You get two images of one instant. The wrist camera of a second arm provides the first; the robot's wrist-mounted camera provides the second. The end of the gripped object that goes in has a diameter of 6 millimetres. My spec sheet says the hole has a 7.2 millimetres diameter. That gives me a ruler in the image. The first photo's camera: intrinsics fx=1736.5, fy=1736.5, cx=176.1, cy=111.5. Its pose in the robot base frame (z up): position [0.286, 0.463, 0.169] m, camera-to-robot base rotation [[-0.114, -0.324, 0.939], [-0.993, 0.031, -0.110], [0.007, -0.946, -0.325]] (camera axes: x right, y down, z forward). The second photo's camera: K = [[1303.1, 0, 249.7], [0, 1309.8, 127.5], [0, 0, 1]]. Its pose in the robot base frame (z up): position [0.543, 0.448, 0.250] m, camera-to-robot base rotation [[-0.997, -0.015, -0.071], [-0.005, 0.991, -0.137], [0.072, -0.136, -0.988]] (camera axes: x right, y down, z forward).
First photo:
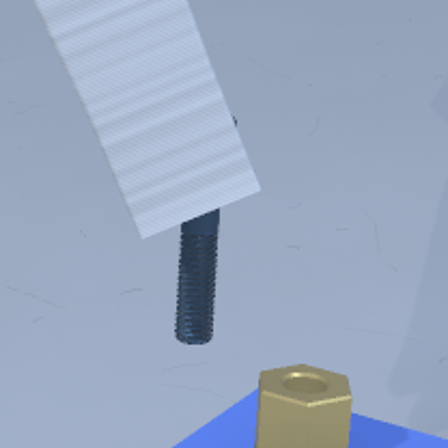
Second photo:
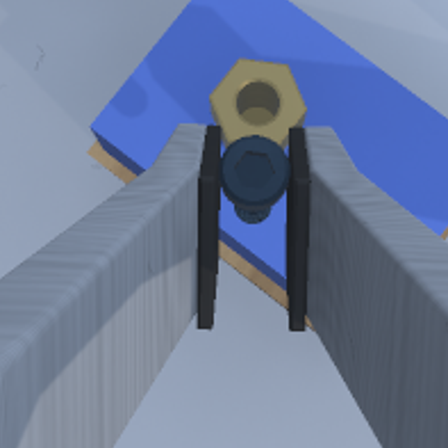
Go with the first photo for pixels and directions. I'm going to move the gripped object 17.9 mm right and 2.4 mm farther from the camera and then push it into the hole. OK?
Yes. It's already straight, so go ahead.
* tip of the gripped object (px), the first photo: [193, 338]
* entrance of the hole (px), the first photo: [305, 382]
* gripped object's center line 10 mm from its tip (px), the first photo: [197, 277]
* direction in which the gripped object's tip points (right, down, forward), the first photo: [-0.05, 0.97, 0.25]
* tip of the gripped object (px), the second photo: [252, 205]
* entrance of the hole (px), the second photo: [258, 102]
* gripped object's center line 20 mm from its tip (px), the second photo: [253, 187]
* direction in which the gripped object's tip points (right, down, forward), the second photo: [0.00, 0.19, 0.98]
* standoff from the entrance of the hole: 7.1 mm
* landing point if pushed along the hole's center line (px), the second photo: [252, 211]
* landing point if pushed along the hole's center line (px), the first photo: [191, 380]

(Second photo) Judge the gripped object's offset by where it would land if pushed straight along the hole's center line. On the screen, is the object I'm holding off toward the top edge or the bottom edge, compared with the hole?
bottom

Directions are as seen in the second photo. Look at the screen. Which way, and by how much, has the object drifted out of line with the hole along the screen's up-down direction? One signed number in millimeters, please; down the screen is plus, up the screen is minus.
+18.0 mm
